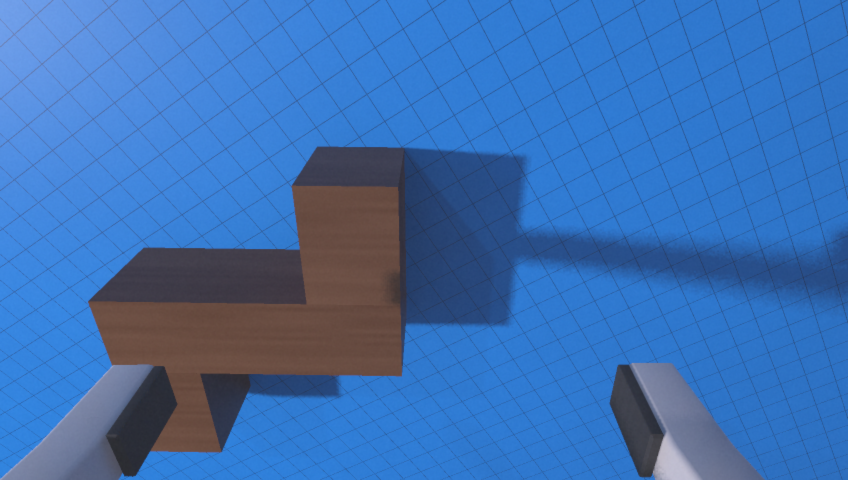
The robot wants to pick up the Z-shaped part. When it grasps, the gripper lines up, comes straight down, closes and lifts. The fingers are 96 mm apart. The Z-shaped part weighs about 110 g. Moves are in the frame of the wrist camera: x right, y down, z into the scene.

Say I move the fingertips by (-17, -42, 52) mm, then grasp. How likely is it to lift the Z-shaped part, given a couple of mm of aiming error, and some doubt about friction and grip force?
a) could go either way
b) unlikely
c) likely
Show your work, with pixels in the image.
Open fingertips: (202, 209) and (499, 206)
Their height above the table: 16 mm
Way in: clear.
The fingers overlap it by 19 mm from their tips.
Width at the pads: 28 mm
Once gripped, the pads press on it head-on.
Weight: about 110 g
Center of mass: (266, 308), 52 mm horizontally from the middle of where it's gripped
The pads can hold that.
Answer: c

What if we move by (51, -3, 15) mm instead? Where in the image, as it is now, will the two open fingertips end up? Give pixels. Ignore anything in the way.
(407, 355) and (797, 354)

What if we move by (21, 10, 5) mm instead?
(276, 421) and (699, 421)

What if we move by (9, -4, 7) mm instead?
(225, 359) and (640, 357)

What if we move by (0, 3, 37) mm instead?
(235, 358) and (564, 357)

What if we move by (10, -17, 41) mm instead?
(272, 288) and (592, 286)

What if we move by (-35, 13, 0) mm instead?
(11, 442) and (450, 442)

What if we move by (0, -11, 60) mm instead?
(260, 302) and (545, 300)

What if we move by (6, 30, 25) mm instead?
(240, 470) and (600, 470)
